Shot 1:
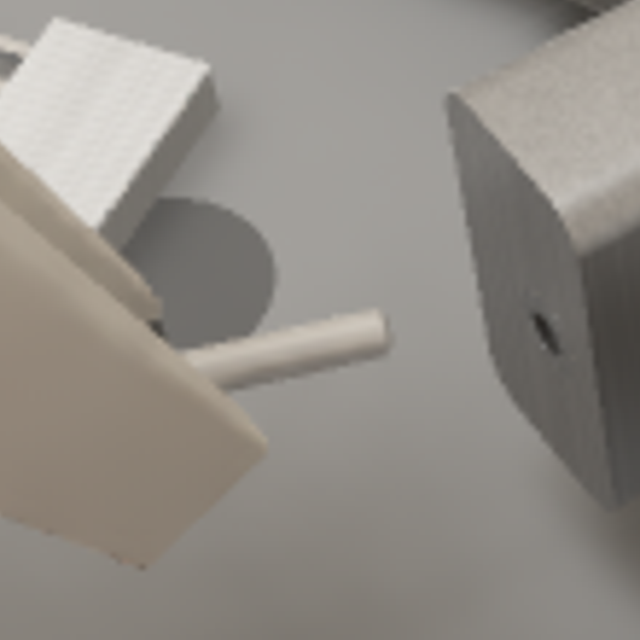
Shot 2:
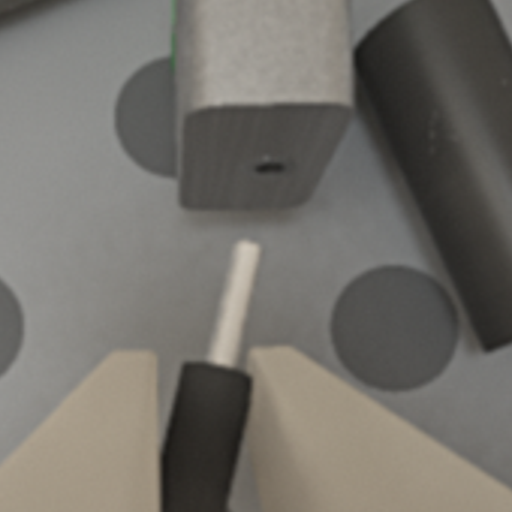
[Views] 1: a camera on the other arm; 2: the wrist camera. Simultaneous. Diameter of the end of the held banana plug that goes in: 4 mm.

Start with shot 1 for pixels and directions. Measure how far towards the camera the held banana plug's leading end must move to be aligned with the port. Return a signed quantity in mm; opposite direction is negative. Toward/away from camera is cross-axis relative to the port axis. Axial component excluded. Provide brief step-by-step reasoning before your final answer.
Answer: Shot 1: tip at (388, 331), port at (547, 333)
Shot 2: tip at (249, 244), port at (269, 168)
Let g be the gap along the axis, d the offset away from shot 1's camera, and s the offset downward in shot 1
s ≈ -6.3 mm
In shot 1 it looks 11.3 mm out along the axis: 0.96 g + 0.27 d = 11.3
In shot 2 it looks -3.0 mm across the axis (right is positive): -0.73 d + 0.69 s = -3.0
Solving: g = 12.3 mm, d = -1.8 mm
=> -1.8

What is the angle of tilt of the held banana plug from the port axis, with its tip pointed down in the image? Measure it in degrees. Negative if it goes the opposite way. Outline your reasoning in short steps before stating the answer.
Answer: Tip at (388, 331)
10 mm back along its center line: (269, 357)
If it were straight, that would be at (282, 387)
The difference has a component of 32.4 px up in the image
At about 12.46 px/mm, that's 32.4 / 12.46 = 2.6 mm
Its tail end leans asin(2.6 / 10) = 15° that way, so its tip points down in the image
=> 15

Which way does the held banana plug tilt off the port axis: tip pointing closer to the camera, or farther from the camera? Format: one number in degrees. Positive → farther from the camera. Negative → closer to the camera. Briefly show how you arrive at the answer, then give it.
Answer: If it were straight, the held banana plug would be seen about 76° from end-on
It's seen about 82° from end-on
Its tail end leans 82 - 76 = 6° farther from the camera, so its tip points closer to the camera
=> -6

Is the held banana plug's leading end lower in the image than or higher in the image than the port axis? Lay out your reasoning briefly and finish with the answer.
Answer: Tip at (388, 331), port at (547, 333)
Gap along the axis ≈ 12.3 mm
Pushed straight in, it lands at (516, 263)
Its miss has a component of 76.6 px up in the image
Scale that way ≈ 12.17 px/mm
Offset = 76.6 / 12.17 = 6.3 mm
=> Higher
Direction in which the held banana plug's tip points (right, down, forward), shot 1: [0.95, -0.24, 0.22]
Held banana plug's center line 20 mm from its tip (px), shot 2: (215, 388)
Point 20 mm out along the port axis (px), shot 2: (274, 309)
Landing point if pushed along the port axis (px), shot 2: (246, 154)
